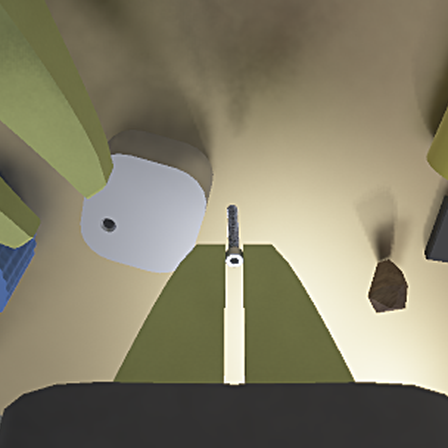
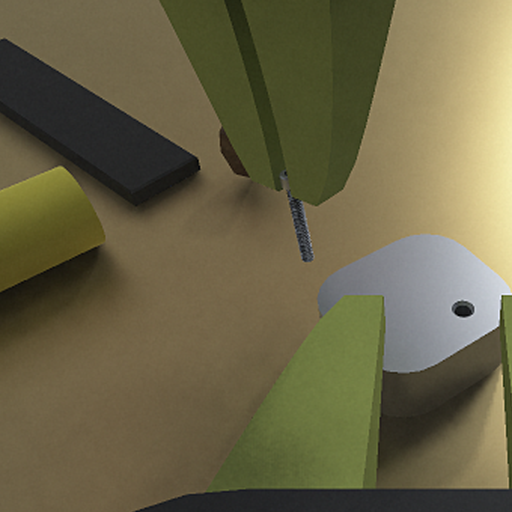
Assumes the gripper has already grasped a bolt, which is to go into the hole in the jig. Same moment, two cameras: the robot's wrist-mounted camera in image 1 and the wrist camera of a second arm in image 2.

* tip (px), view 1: (232, 208)
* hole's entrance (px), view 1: (108, 225)
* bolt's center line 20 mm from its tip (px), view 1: (234, 254)
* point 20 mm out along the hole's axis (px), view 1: (88, 267)
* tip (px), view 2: (307, 258)
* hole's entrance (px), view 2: (463, 309)
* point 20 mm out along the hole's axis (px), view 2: (468, 239)
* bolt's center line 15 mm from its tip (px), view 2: (296, 203)
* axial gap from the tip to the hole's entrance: 0 mm
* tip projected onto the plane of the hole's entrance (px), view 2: (308, 259)
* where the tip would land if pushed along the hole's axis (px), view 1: (232, 207)
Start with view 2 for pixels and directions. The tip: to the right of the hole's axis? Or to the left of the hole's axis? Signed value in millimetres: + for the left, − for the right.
+34
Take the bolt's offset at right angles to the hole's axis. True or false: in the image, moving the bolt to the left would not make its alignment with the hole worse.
False
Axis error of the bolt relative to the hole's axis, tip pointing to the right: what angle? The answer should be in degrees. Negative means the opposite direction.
+4
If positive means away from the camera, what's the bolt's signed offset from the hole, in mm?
+17 mm
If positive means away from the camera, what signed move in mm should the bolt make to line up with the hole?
-17 mm
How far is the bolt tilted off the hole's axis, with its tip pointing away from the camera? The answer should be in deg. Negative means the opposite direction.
-6
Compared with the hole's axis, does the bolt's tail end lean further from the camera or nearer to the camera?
further
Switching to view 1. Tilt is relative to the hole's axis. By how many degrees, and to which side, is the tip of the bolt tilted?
7° to the left
